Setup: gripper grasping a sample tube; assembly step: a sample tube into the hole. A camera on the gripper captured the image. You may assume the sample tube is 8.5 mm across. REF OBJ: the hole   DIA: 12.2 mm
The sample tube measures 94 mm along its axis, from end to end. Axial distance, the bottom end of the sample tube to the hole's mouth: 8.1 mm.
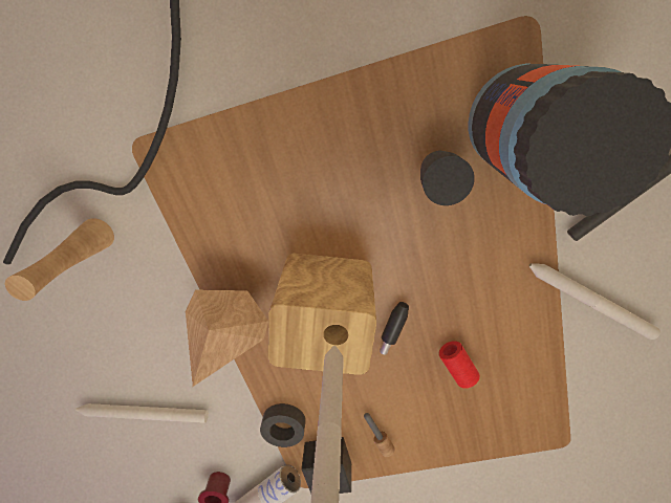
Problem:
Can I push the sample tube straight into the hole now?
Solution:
Yes. It's lined up and straight, so slide it straight in.
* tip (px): (334, 347)
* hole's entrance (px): (335, 335)
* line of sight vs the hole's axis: 37 degrees
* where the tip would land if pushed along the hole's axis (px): (335, 336)
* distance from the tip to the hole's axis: 1.0 mm
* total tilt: 0 degrees
